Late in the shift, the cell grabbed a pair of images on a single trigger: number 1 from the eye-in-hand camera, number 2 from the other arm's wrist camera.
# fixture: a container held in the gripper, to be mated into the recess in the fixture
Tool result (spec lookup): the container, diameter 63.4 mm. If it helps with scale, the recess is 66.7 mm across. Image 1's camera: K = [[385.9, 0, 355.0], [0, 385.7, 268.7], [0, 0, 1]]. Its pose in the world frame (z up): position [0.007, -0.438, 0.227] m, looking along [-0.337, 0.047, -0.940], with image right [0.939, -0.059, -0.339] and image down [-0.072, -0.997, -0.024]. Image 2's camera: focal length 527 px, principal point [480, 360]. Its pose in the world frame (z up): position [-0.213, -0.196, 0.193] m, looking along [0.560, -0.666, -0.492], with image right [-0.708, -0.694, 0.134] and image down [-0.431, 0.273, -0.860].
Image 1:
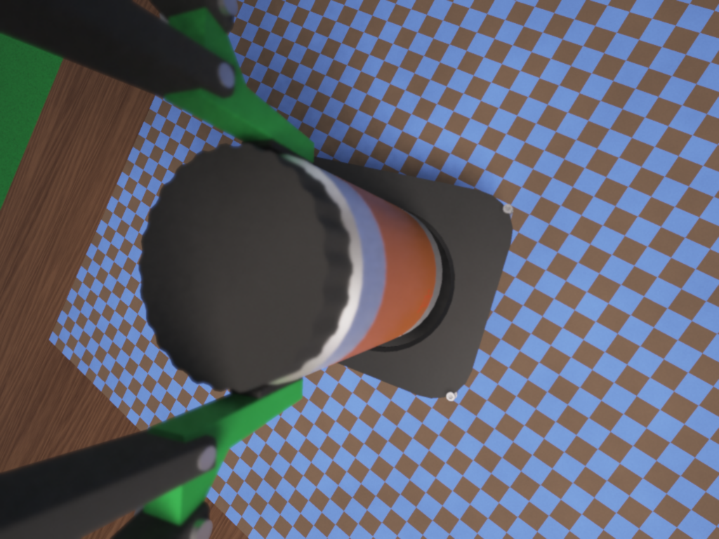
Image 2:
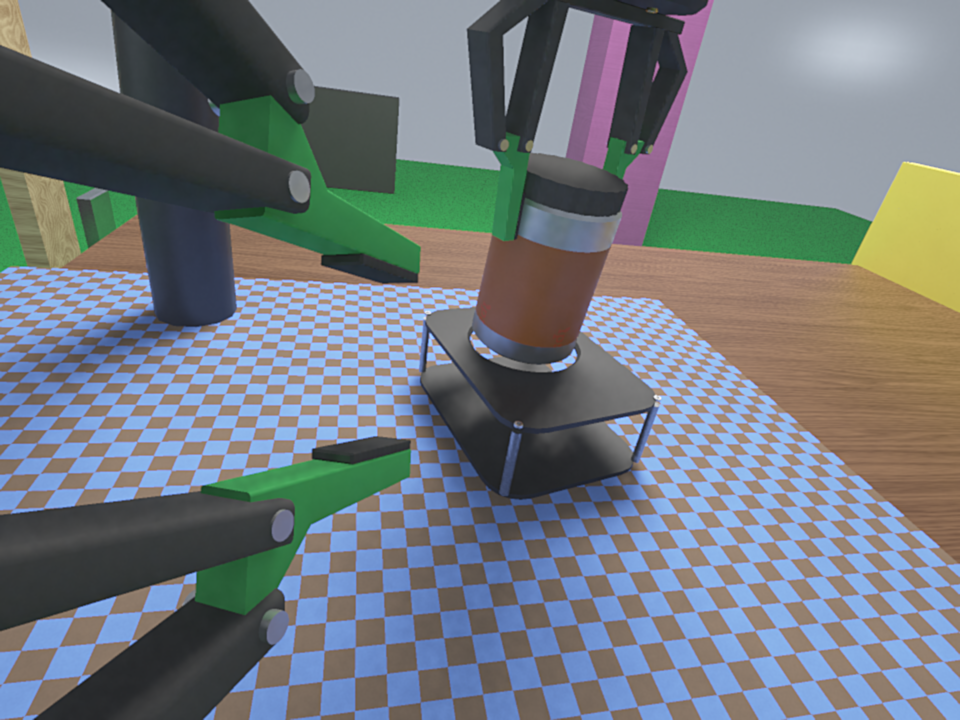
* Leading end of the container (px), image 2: [522, 336]
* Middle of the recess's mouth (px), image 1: [380, 279]
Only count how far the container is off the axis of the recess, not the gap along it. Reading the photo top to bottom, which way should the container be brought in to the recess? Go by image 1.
Toward the bottom
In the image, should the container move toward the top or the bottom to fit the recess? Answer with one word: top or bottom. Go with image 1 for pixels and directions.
bottom
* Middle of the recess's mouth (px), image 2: [524, 341]
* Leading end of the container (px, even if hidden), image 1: [376, 272]
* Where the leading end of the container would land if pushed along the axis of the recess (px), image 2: [521, 343]
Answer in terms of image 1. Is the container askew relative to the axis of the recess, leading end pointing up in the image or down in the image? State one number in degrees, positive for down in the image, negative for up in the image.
0
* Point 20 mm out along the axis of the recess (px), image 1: [367, 279]
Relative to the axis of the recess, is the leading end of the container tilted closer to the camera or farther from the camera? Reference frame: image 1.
Closer
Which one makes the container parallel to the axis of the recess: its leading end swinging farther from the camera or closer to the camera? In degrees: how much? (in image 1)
Farther, 6 degrees
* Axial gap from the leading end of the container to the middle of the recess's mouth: 5 mm
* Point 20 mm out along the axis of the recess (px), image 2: [529, 312]
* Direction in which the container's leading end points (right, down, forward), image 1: [0.43, 0.02, 0.90]
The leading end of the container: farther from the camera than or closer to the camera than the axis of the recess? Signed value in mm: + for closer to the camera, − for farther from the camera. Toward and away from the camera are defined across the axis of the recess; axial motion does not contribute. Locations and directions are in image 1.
0
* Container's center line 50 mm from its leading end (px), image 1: [323, 270]
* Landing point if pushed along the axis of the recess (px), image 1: [379, 272]
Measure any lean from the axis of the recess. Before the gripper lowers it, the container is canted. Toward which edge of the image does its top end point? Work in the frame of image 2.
Right
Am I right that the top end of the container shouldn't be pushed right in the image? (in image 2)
Yes
